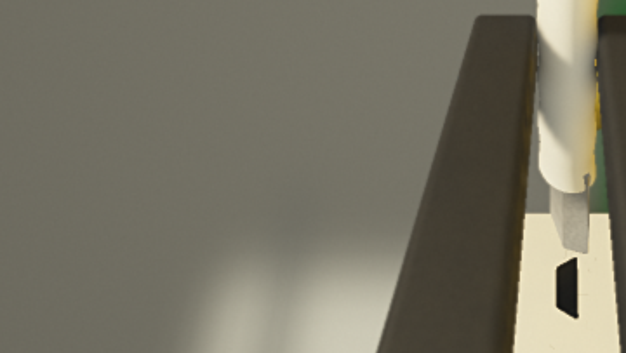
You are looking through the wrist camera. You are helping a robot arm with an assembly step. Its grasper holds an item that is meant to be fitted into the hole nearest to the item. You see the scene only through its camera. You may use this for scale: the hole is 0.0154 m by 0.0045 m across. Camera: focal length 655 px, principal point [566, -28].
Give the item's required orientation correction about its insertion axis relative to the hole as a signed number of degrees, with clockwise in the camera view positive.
16°

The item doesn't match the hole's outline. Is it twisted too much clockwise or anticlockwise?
anticlockwise
